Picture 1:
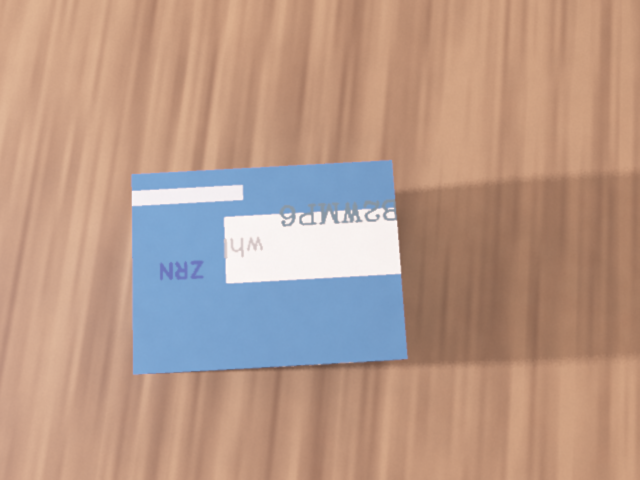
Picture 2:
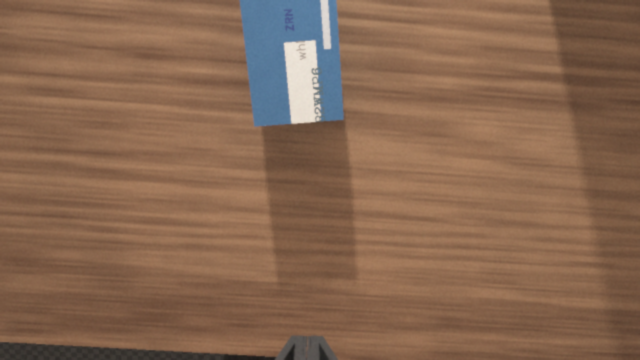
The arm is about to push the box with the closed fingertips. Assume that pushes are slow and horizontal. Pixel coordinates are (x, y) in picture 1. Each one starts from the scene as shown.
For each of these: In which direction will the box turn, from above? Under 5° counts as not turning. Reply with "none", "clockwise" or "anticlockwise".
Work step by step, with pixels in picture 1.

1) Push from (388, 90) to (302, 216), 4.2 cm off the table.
Center of mass: (272, 276)
The line of the push goes through the center of mass.
The fingertip meets that side 37° from head-on, so it slides along it, and the force ends up left of the center of mass.
That turns it clockwise.
Answer: clockwise

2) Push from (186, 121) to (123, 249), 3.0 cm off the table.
Center of mass: (272, 276)
Looking along the push, its line passes 3.9 cm right of the center of mass.
Pushing on the right turns it counterclockwise.
Answer: anticlockwise

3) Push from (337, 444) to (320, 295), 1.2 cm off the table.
Center of mass: (272, 276)
Looking along the push, its line passes 1.3 cm right of the center of mass.
Pushing on the right turns it counterclockwise.
Answer: anticlockwise

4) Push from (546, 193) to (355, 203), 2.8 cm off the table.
Center of mass: (272, 276)
Looking along the push, its line passes 1.8 cm right of the center of mass.
Pushing on the right turns it counterclockwise.
Answer: anticlockwise
